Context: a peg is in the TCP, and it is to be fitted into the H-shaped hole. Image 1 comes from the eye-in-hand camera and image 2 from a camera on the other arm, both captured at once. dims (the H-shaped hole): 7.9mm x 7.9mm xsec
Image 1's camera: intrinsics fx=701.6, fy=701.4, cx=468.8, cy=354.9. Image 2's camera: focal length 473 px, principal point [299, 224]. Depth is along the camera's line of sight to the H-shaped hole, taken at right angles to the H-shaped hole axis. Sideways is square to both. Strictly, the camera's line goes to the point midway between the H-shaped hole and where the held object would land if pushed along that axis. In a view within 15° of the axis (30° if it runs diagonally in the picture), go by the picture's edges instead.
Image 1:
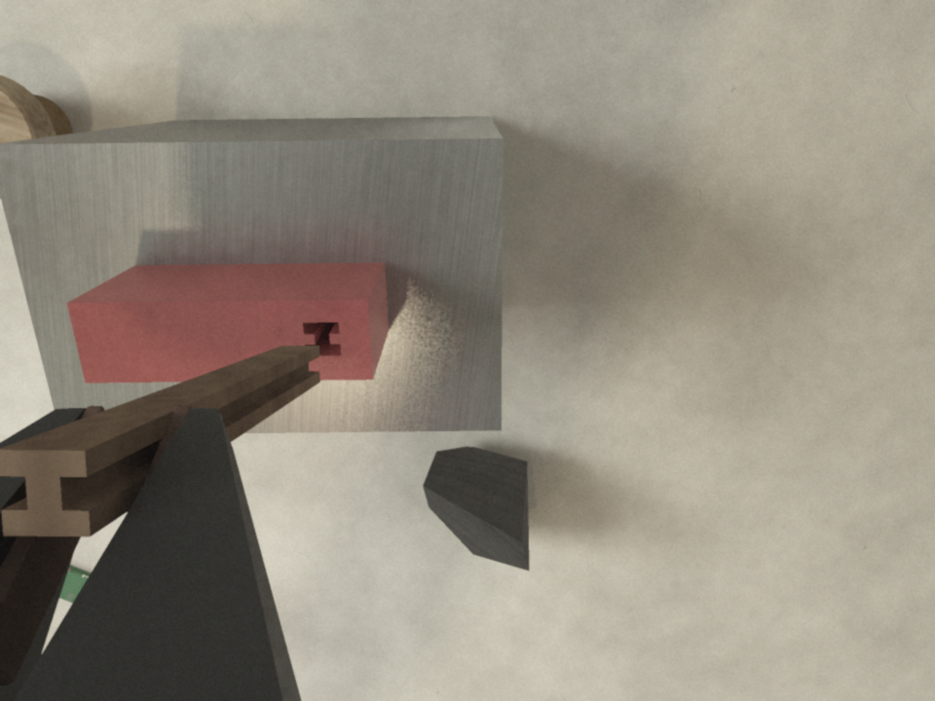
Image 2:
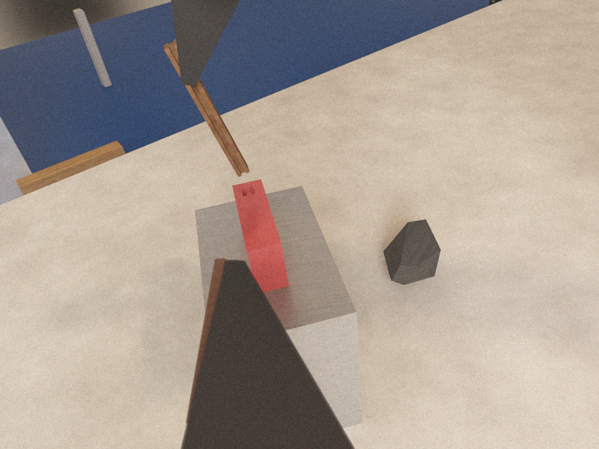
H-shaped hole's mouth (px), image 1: [322, 339]
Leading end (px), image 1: [301, 363]
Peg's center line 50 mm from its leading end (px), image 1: [201, 414]
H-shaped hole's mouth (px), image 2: [248, 191]
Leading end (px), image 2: [243, 171]
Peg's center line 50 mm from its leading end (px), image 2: [203, 101]
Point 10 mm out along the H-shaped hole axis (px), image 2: [245, 178]
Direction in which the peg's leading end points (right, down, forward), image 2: [0.34, 0.67, 0.65]
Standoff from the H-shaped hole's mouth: 15.8 mm
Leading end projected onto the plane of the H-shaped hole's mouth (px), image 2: [247, 192]
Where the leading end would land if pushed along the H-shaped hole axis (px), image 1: [317, 337]
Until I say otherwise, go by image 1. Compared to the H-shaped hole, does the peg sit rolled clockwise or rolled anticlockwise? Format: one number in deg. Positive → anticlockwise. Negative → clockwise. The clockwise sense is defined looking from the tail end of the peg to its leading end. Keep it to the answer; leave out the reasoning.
-0.7
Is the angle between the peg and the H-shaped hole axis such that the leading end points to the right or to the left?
Right
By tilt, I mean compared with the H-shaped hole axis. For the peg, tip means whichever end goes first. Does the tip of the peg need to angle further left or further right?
Further left
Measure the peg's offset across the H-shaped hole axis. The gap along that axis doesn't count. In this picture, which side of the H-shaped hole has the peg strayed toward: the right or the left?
It has strayed toward the left.
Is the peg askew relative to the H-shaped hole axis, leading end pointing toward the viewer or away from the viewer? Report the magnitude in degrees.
Away, 11.7°
